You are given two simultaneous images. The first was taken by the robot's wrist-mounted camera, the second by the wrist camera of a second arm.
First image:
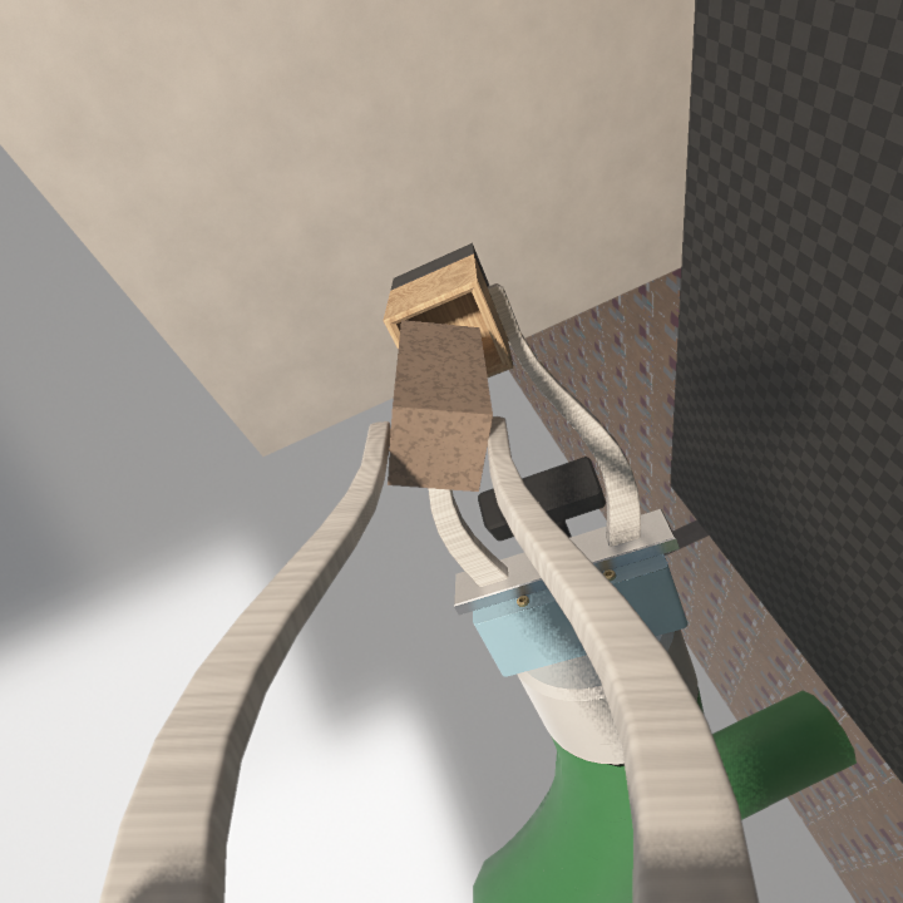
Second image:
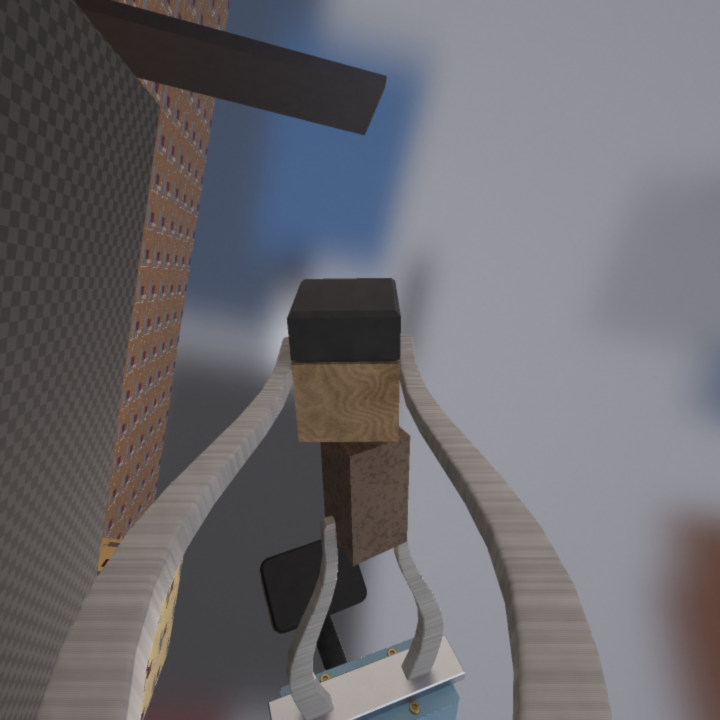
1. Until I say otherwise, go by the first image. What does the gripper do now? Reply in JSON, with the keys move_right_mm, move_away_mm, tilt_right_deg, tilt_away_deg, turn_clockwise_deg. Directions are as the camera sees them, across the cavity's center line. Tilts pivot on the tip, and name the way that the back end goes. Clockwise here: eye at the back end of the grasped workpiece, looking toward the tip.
{"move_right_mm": 3.6, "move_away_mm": -1.8, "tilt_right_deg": -1, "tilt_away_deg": -2, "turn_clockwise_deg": -30}

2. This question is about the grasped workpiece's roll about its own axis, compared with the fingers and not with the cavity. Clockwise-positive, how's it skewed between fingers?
+10°
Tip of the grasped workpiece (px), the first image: (436, 358)
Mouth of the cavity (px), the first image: (450, 345)
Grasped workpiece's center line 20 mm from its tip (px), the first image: (437, 395)
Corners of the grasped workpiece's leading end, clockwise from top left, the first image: (401, 319), (479, 327), (469, 394), (396, 388)
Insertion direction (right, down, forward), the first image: [0.00, -0.55, 0.83]
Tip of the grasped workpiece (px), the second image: (363, 428)
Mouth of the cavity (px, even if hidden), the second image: (350, 414)
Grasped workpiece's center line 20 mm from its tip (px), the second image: (364, 479)
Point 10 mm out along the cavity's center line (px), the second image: (351, 440)
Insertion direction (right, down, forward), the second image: [-0.02, -0.89, -0.47]
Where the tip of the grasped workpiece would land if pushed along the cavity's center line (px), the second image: (363, 414)
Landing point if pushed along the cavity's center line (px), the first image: (437, 351)
